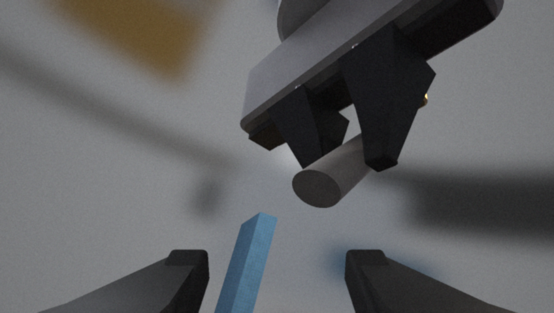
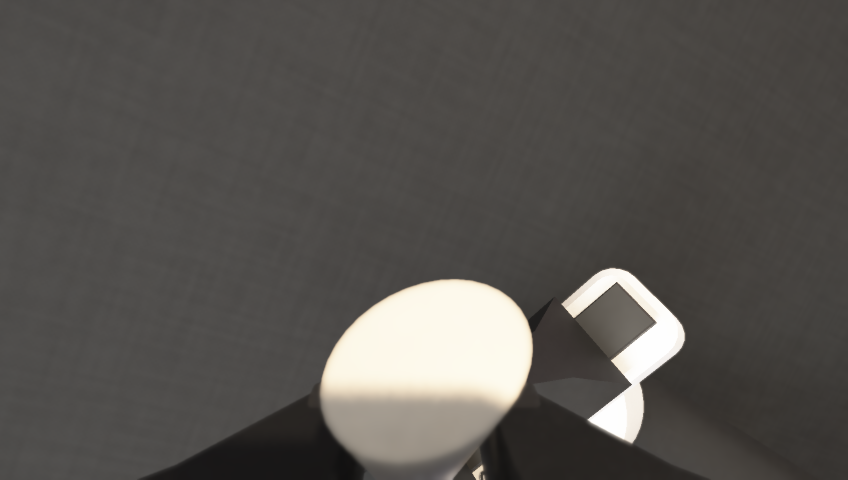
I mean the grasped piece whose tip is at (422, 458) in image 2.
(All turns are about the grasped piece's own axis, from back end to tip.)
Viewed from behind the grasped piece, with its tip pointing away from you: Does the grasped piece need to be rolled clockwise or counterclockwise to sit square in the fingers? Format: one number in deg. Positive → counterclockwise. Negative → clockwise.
-31
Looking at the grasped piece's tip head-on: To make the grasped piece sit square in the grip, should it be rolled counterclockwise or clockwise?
counterclockwise
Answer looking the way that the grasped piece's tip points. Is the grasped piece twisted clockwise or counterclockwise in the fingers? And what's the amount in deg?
counterclockwise, 31°
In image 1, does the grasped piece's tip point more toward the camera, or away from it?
toward
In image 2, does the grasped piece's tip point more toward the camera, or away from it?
away
